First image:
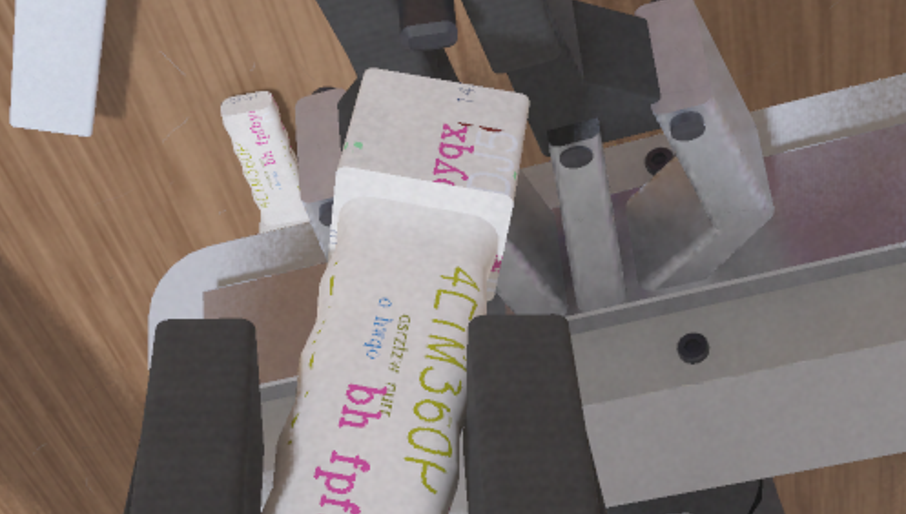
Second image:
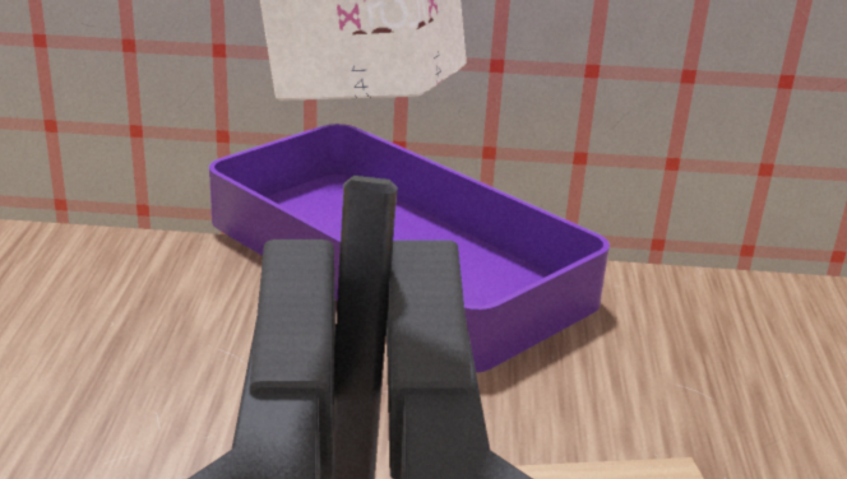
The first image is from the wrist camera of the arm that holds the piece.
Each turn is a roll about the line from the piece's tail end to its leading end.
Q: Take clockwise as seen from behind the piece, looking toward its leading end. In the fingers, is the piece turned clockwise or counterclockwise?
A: clockwise

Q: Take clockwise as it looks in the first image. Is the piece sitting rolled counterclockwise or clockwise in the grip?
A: clockwise

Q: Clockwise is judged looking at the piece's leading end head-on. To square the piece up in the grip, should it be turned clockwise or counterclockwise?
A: clockwise

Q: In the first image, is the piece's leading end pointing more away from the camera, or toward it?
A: away

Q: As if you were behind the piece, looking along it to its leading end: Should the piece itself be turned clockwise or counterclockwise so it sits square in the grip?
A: counterclockwise
